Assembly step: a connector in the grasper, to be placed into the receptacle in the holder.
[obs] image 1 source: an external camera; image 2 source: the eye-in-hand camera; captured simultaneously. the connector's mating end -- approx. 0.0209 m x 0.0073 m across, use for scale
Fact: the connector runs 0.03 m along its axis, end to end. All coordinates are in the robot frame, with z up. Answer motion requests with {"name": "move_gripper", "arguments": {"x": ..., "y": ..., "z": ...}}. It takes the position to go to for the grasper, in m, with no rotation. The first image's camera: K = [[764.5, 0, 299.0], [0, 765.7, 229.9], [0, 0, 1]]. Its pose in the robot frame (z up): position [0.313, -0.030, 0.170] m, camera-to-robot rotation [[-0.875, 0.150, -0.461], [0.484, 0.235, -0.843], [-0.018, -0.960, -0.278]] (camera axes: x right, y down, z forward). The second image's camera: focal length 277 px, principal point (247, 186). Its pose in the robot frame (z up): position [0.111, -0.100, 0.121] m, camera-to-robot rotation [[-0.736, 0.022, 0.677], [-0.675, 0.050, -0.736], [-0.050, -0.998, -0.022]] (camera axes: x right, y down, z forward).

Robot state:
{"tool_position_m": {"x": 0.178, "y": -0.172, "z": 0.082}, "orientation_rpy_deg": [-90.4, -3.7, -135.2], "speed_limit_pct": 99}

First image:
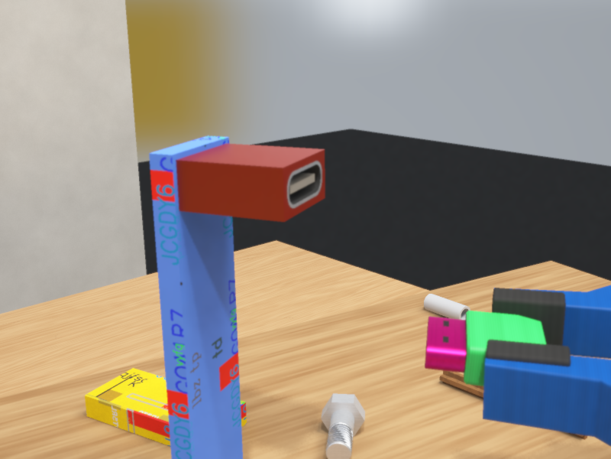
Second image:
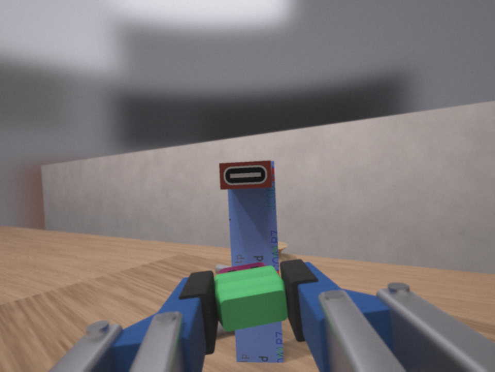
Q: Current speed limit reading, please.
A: 99%

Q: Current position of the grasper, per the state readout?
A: {"x": 0.178, "y": -0.172, "z": 0.082}

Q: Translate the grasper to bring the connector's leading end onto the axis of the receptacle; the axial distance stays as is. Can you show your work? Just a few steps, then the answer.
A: Now at {"x": 0.178, "y": -0.172, "z": 0.082}
Move by {"x": 0.001, "y": 0.000, "z": 0.041}
x: 0.178 + 0.001 = 0.179
y: -0.172 + 0.000 = -0.172
z: 0.082 + 0.041 = 0.123
Answer: {"name": "move_gripper", "arguments": {"x": 0.179, "y": -0.172, "z": 0.123}}
